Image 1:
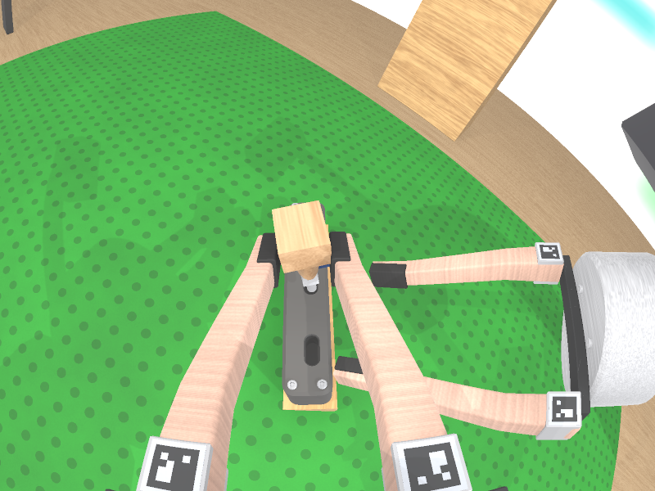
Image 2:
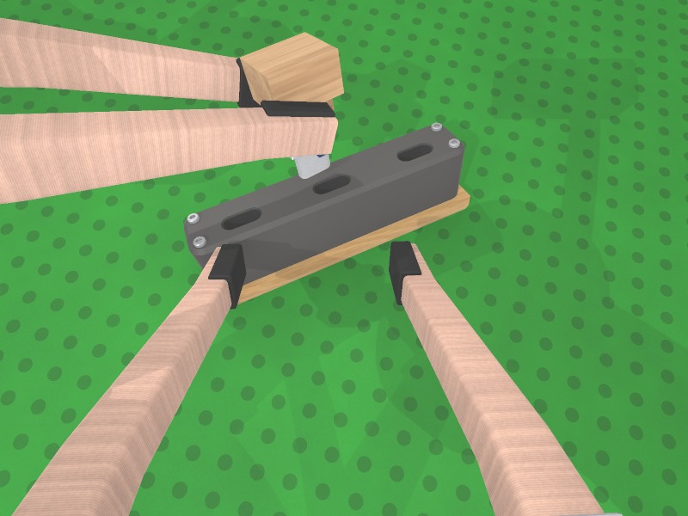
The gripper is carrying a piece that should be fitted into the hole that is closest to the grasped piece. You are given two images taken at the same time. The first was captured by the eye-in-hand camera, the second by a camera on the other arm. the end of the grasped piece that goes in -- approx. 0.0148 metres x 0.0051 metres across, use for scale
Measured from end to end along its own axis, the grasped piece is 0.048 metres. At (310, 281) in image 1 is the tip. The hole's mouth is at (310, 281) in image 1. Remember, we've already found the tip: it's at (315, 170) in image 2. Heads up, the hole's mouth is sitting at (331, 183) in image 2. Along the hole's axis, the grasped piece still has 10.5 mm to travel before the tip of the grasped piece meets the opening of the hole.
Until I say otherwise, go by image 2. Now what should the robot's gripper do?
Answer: Tilt the piece's tail end 3.4° to the near side, pivoting on its tip. Roll it 9.6° clockwise, as seen from its tail end. Shift the piece 6.0 mm right and 1.7 mm to the far side. Then slide it straight in.

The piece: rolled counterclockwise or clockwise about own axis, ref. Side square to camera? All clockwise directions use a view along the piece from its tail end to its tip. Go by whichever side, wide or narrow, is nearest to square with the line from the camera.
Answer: counterclockwise

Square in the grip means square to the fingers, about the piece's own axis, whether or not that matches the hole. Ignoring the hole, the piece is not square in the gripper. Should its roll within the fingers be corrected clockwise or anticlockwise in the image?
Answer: Clockwise
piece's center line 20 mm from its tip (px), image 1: (306, 261)
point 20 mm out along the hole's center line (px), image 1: (309, 262)
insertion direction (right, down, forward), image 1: [0.00, 0.60, 0.80]
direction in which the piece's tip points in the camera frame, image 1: [0.06, 0.59, 0.80]
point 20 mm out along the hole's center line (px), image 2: (325, 146)
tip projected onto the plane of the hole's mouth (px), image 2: (319, 188)
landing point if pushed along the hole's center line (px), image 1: (311, 290)
